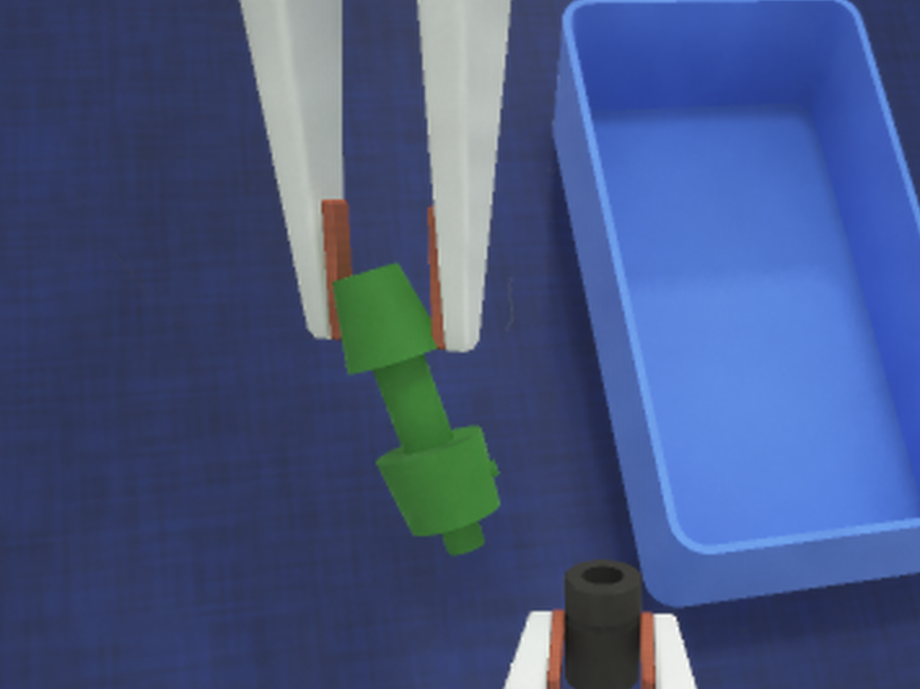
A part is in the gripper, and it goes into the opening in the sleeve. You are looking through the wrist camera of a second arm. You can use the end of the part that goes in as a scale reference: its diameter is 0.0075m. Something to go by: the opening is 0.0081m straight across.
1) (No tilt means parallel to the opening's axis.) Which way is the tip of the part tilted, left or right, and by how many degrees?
Right, 17 degrees

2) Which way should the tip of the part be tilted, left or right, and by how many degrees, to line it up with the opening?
Left, 17 degrees

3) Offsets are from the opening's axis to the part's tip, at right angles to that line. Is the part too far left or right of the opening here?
left

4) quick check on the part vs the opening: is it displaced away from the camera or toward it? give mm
away from the camera, 8.4 mm

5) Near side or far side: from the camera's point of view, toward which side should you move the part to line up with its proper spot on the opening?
Near side

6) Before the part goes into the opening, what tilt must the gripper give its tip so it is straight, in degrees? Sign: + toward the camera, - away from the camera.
-7°

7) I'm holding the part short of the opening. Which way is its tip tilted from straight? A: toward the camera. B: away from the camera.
A
